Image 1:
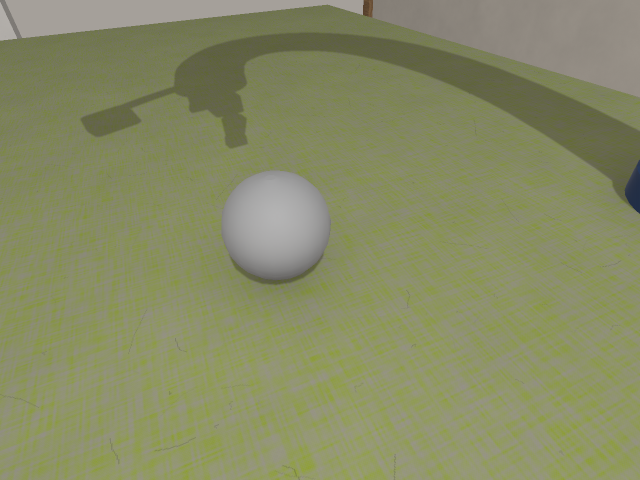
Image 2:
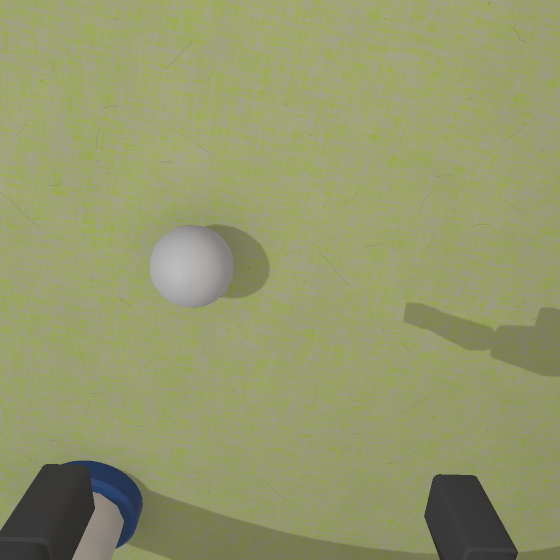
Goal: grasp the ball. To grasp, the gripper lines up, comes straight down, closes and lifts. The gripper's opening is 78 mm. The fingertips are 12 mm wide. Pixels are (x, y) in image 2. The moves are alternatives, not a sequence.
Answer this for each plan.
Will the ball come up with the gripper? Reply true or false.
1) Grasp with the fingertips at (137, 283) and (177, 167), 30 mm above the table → false
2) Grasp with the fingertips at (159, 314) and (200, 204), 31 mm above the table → true
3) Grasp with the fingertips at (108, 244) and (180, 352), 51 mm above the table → false
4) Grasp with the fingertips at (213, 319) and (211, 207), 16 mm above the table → true
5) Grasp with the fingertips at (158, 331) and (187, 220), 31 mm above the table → true
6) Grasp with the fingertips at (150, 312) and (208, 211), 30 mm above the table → true
